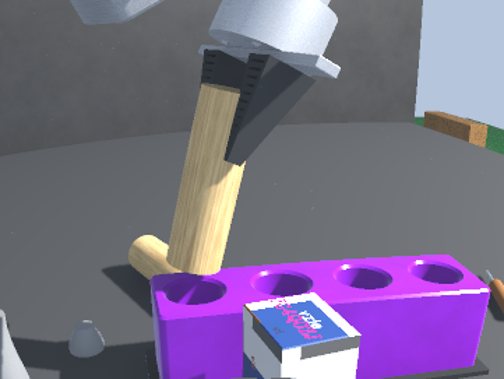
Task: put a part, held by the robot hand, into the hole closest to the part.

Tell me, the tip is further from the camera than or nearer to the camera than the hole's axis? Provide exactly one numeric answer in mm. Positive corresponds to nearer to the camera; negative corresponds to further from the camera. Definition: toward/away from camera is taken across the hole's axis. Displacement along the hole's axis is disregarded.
-11.9
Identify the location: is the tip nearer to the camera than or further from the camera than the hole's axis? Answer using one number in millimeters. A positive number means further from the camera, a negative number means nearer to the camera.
11.9
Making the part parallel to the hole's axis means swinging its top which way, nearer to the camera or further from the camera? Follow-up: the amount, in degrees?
Nearer, 1°
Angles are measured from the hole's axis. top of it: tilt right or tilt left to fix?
left
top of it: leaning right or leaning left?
right
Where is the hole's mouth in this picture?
[194, 290]
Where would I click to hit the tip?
[193, 263]
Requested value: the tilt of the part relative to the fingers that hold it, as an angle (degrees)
14°
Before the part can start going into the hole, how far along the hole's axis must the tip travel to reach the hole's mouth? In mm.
11.3 mm
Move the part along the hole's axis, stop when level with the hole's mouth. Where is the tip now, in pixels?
[193, 281]
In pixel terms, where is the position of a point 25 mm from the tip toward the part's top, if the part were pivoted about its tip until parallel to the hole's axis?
[191, 221]
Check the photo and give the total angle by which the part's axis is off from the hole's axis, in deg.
13°
